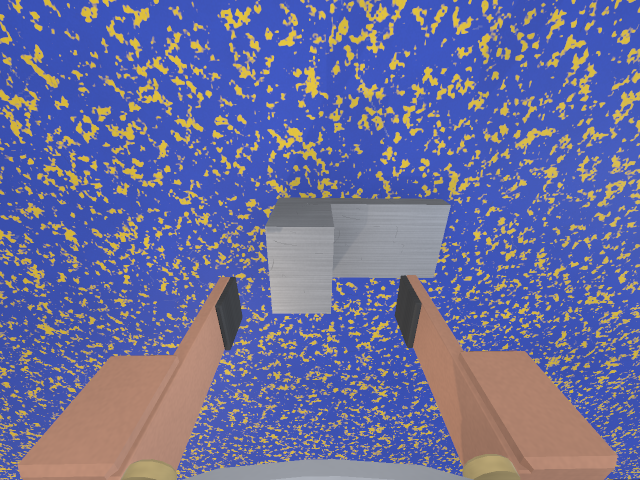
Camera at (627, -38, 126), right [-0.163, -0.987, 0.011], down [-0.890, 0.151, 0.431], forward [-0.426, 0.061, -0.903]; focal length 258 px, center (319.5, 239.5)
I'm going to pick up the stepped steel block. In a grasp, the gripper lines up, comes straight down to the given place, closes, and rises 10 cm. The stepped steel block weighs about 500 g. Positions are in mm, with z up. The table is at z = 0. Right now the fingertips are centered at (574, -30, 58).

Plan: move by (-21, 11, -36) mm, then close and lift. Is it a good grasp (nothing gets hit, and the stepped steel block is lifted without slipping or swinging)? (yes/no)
yes
